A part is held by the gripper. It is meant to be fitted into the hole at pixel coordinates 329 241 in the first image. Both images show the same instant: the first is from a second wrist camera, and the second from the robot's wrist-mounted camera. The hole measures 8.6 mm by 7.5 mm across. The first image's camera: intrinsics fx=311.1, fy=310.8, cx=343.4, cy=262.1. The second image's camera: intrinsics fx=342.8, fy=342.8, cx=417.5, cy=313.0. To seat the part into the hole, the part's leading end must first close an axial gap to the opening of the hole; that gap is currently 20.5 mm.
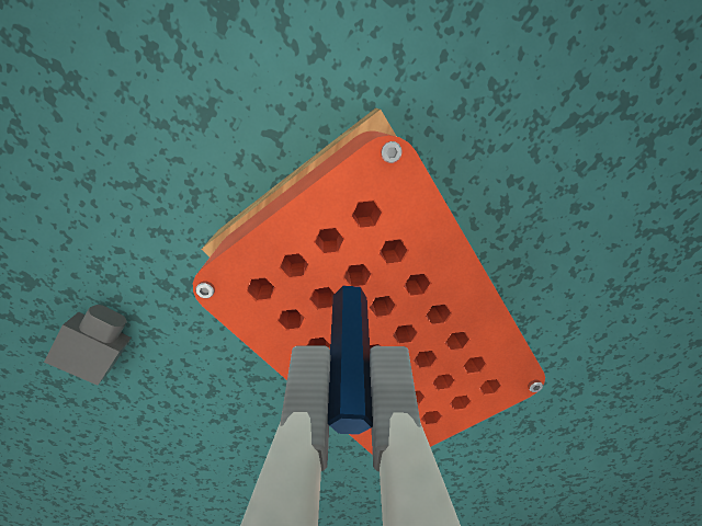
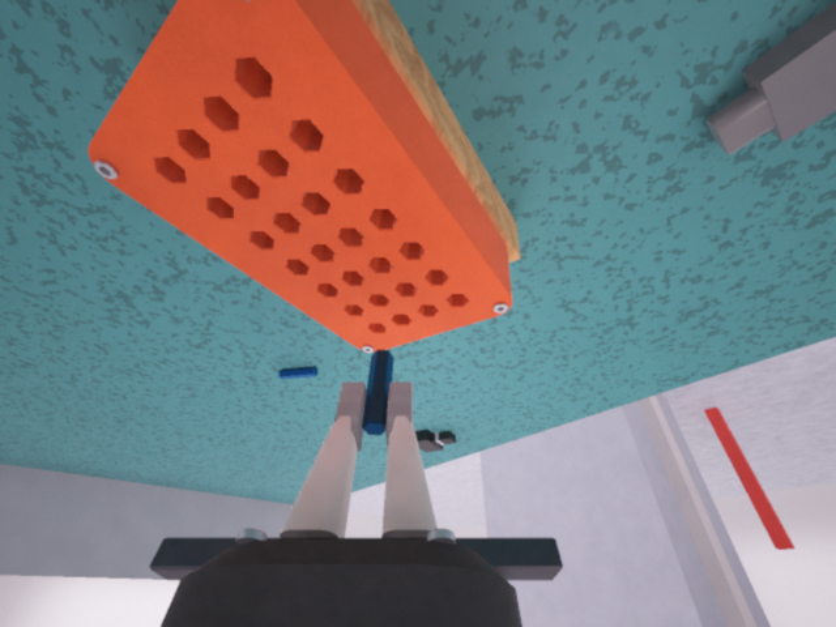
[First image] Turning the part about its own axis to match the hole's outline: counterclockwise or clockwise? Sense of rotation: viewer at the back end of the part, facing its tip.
counterclockwise
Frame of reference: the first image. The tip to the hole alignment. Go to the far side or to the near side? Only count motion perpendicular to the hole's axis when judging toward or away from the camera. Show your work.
The first image: tip at (350, 295), hole at (329, 241)
The second image: tip at (382, 355), hole at (401, 320)
Let g be the gap along the axis, d the offset away from the first image's camera, and s the offset to the right in the first image
s ≈ 3.7 mm
In the first image it looks 13.3 mm out along the axis: 0.36 g + 0.93 d - 0.05 s = 13.3
In the second image it looks 13.7 mm out along the axis: 0.82 g - 0.55 d + 0.12 s = 13.7
Solving: g = 20.6 mm, d = 6.5 mm
Final answer: near side
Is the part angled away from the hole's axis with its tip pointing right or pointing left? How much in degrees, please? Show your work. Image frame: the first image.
Tip at (350, 295)
30 mm back along its center line: (350, 424)
If it were straight, that would be at (366, 395)
The difference has a component of 19.9 px left
At about 6.18 px/mm, that's 19.9 / 6.18 = 3.2 mm
Its back end leans asin(3.2 / 30) = 6° that way, so its tip points right
Final answer: 6 degrees right
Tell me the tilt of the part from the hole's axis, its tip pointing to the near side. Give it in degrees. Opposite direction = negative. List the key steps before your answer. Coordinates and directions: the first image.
Tip at (350, 295)
30 mm back along its center line: (350, 424)
If it were straight, that would be at (366, 395)
The difference has a component of 32.3 px to the far side
At about 4.29 px/mm, that's 32.3 / 4.29 = 7.5 mm
Its back end leans asin(7.5 / 30) = 14° that way, so its tip points to the near side
Final answer: +14
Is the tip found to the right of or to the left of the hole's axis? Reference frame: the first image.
right
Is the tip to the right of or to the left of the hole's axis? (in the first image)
right
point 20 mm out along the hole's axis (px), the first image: (331, 272)
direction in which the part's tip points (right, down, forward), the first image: [0.01, -0.65, 0.76]
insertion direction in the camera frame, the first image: [-0.07, -0.43, 0.90]
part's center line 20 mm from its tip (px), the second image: (377, 400)
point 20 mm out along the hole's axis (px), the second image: (395, 363)
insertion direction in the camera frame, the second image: [0.09, -0.81, 0.59]
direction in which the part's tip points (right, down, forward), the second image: [0.00, -0.63, 0.78]
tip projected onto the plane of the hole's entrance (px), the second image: (390, 310)
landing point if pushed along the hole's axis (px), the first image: (344, 259)
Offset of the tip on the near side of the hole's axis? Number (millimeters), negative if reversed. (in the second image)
+5.5
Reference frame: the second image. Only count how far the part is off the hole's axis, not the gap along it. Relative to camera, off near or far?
Near
